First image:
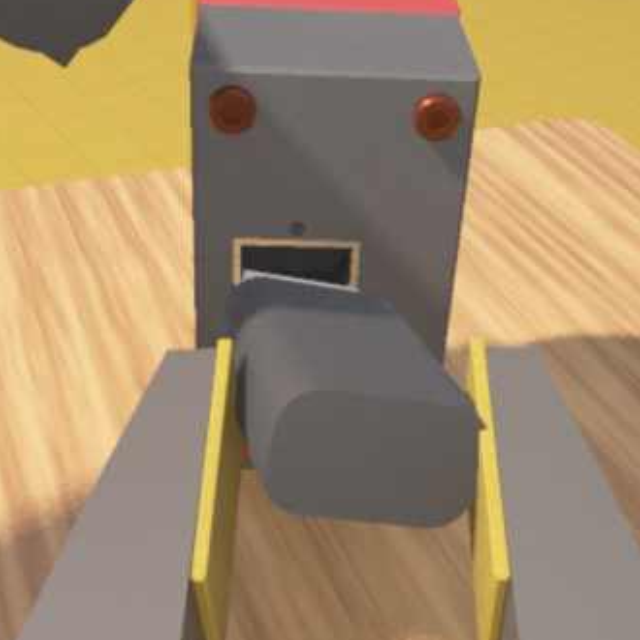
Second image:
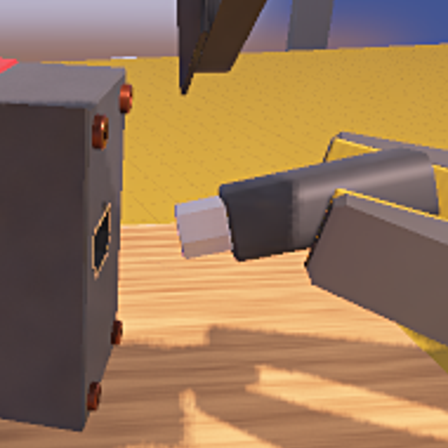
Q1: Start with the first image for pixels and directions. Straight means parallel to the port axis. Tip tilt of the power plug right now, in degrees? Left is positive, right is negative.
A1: +10°
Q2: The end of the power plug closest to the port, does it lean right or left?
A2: It leans left.
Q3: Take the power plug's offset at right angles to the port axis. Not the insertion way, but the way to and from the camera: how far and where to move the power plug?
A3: 4.0 mm farther from the camera
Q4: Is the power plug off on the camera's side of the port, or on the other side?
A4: the camera's side
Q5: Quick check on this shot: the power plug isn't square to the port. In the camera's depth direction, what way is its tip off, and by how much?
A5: Away from the camera, 15°
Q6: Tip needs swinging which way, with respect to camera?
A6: Toward the camera.
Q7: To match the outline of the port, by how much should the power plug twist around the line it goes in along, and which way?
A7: Anticlockwise, 12°.
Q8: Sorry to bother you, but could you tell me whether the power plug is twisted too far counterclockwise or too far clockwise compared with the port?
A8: Clockwise
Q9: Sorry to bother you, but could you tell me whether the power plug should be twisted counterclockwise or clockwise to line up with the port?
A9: Counterclockwise
